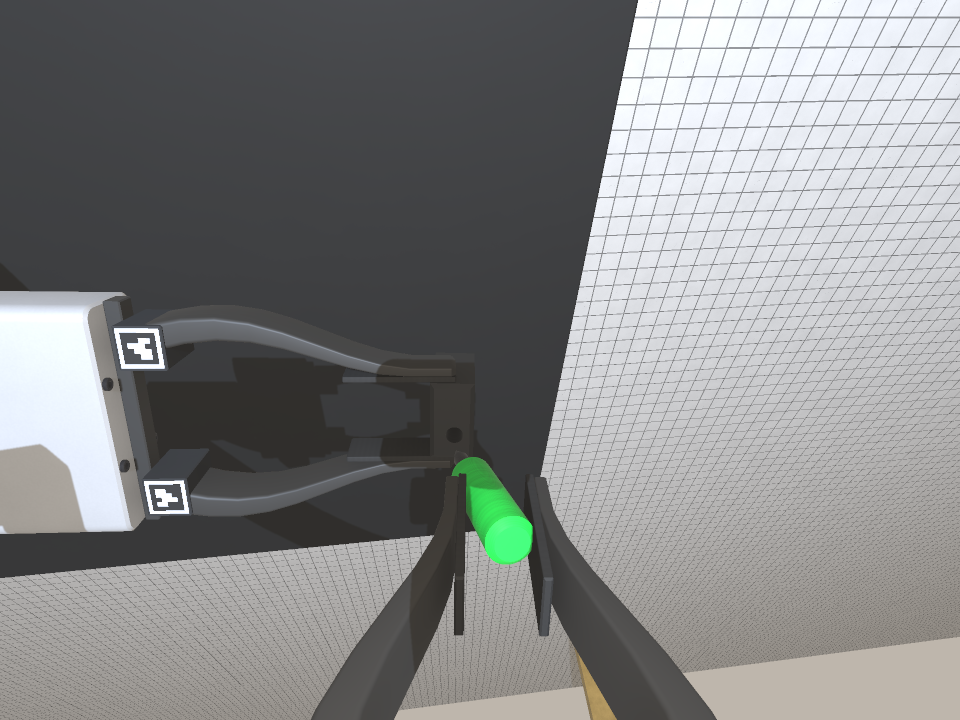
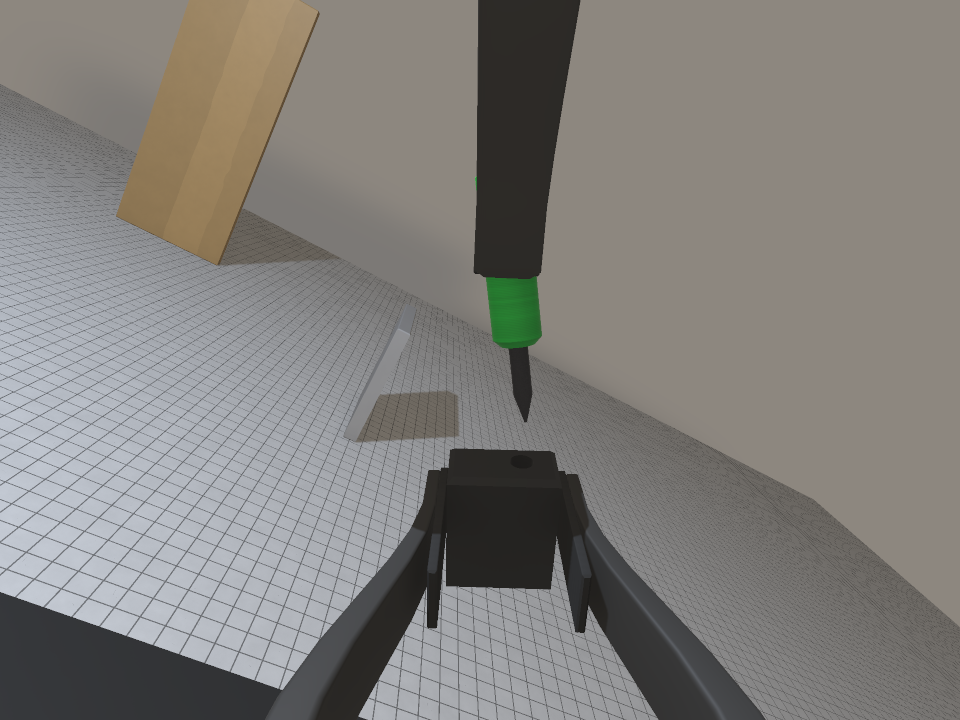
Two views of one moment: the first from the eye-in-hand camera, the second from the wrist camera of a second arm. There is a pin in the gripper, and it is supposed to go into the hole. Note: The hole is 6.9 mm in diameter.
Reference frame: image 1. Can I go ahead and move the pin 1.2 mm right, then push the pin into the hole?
Not yet. That move goes the wrong way. Swing the pin's tail end 13° left and 9° to the far side, pivoting on its tip. Shift the pin 1.2 mm left. Then guide it straight in.

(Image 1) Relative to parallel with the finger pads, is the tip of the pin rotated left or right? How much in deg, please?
Left, 13°
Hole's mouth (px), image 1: [454, 435]
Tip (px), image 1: [456, 451]
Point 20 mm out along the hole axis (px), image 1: [452, 459]
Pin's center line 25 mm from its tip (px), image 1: [471, 477]
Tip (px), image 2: [525, 421]
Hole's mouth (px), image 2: [521, 461]
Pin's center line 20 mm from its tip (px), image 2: [518, 353]
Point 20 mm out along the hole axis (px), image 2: [526, 401]
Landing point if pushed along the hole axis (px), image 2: [522, 459]
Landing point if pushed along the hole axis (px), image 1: [457, 436]

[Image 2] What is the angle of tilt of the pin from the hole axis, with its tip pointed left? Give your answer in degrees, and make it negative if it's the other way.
-10

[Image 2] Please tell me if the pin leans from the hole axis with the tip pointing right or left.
Right
